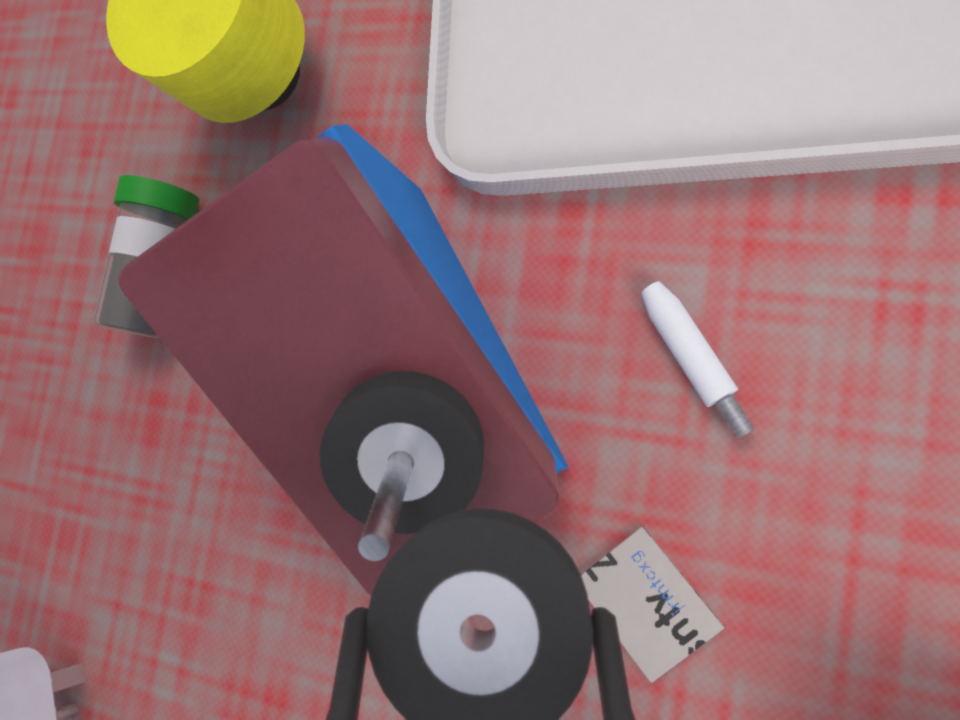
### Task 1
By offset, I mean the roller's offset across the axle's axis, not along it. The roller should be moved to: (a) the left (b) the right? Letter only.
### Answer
a

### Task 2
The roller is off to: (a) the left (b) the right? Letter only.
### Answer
b

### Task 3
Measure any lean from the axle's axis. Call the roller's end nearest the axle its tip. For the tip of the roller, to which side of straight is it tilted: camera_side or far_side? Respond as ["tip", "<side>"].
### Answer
["tip", "far_side"]

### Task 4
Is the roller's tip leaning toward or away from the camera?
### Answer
It's leaning away from the camera.

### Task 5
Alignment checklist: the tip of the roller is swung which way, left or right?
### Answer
right

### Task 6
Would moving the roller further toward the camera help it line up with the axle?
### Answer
Yes
